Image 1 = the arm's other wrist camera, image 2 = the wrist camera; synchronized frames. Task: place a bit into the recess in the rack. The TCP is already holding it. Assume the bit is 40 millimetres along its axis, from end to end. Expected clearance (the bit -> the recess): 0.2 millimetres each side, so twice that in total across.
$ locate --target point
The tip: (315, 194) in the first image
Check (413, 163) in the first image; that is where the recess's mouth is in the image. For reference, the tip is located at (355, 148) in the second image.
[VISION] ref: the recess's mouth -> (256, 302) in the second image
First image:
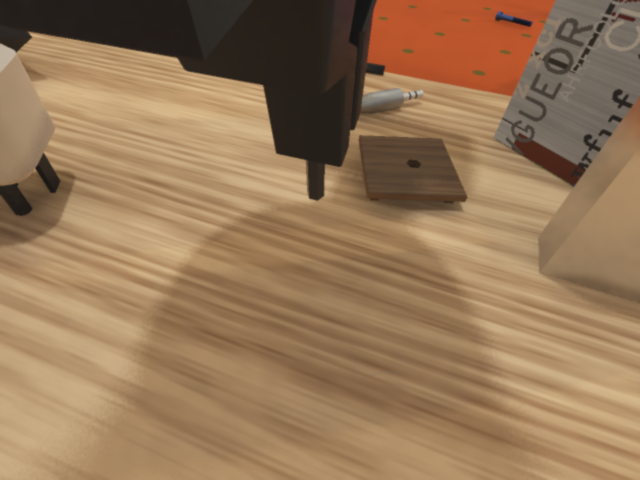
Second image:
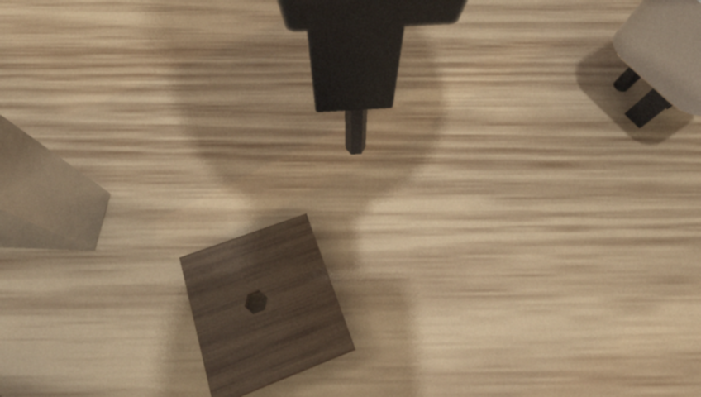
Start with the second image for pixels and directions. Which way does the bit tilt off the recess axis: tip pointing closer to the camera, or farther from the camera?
Closer
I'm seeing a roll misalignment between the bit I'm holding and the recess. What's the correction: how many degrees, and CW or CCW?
16.3° CCW
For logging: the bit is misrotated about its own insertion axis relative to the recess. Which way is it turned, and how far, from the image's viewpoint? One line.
clockwise 16.3 degrees
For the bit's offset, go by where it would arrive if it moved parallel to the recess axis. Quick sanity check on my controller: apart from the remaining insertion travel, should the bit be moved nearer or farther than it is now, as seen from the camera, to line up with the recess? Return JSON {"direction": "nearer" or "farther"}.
{"direction": "nearer"}
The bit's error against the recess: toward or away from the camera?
Away
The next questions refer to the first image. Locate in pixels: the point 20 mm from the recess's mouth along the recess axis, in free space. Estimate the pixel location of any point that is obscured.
(428, 111)
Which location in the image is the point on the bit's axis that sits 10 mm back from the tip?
(315, 170)
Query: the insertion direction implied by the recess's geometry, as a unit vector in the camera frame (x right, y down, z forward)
[-0.05, 0.68, 0.73]
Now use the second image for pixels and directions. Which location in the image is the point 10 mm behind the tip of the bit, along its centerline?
(355, 121)
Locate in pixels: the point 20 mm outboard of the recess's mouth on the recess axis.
(235, 288)
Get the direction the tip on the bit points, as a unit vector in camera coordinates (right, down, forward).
[0.00, 0.54, 0.84]
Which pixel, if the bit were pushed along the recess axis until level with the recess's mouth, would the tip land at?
(354, 159)
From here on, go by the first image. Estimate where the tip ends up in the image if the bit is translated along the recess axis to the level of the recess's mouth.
(314, 211)
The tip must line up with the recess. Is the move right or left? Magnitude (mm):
29 mm right
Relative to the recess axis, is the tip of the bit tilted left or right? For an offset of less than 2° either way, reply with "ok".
ok
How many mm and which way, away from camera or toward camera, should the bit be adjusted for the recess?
34 mm away from the camera.
